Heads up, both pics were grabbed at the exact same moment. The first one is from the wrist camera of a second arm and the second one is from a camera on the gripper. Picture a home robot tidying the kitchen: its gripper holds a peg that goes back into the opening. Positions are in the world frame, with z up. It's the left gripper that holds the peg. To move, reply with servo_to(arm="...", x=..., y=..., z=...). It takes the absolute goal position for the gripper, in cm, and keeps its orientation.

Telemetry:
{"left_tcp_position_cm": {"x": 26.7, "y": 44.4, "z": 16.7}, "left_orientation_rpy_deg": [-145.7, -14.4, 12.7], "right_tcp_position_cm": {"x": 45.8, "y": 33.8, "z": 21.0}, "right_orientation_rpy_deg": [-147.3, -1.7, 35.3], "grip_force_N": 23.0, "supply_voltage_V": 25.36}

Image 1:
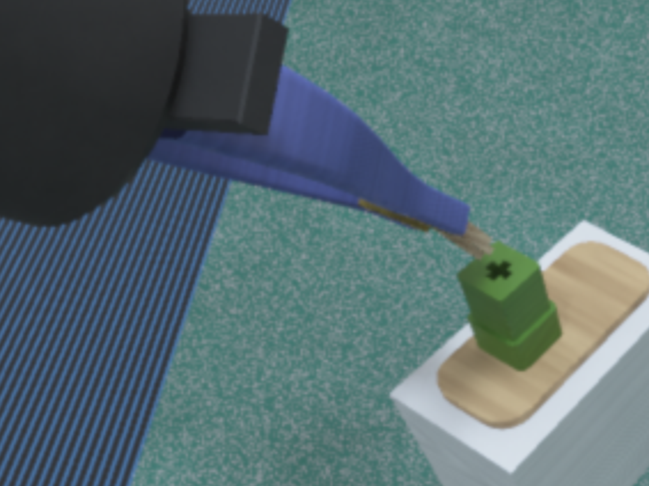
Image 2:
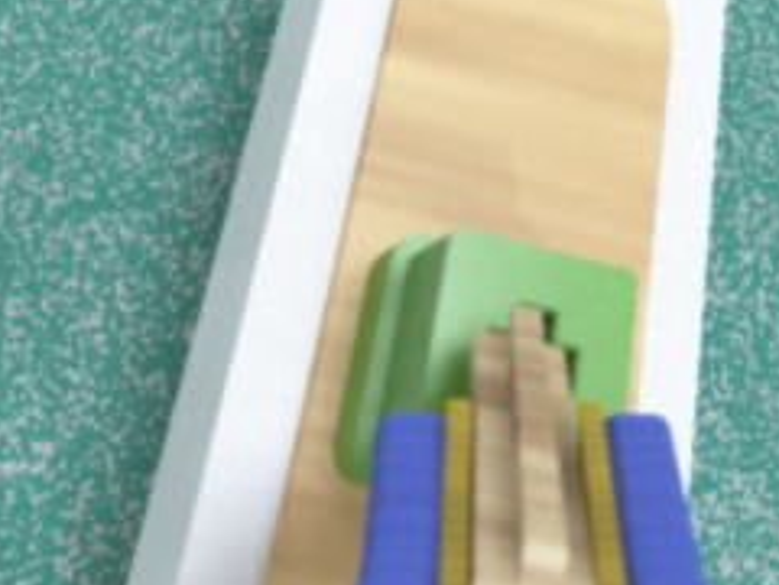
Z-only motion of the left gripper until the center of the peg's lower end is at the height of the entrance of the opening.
servo_to(arm="left", x=26.7, y=44.4, z=15.8)
